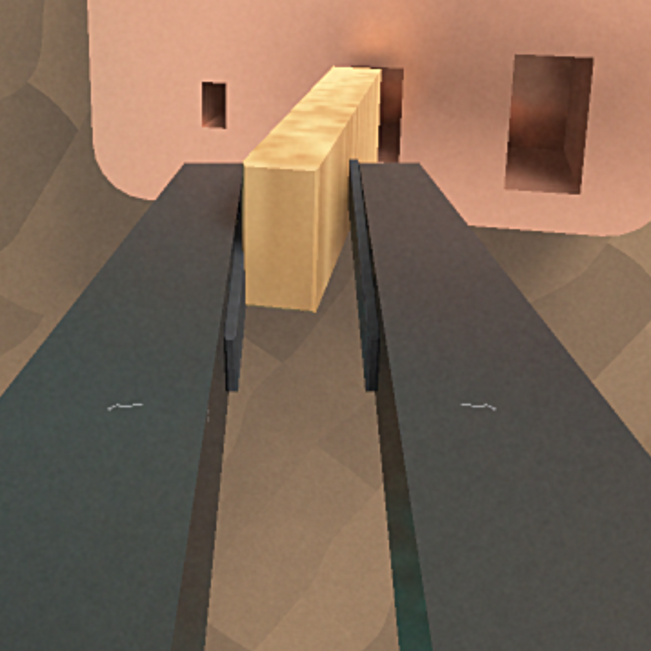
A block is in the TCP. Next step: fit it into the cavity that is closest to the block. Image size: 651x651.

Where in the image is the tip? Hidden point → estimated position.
(355, 114)
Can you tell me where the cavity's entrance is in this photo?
(375, 115)
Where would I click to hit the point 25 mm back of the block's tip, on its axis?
(328, 158)
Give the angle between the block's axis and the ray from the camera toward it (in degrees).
14
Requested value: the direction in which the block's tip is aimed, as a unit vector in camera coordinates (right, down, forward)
[0.19, -0.24, 0.95]
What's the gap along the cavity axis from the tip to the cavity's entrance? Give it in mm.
Hard to tell from nearly end-on: about 0 to 15 mm. A side view would settle it.
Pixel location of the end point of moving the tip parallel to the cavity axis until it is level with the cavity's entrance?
(362, 102)
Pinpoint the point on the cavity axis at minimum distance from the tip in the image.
(368, 127)
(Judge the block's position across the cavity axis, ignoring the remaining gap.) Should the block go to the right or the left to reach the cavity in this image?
The right
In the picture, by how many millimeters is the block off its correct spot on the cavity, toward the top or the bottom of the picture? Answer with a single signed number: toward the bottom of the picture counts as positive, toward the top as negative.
-2 mm
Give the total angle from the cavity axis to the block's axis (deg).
0
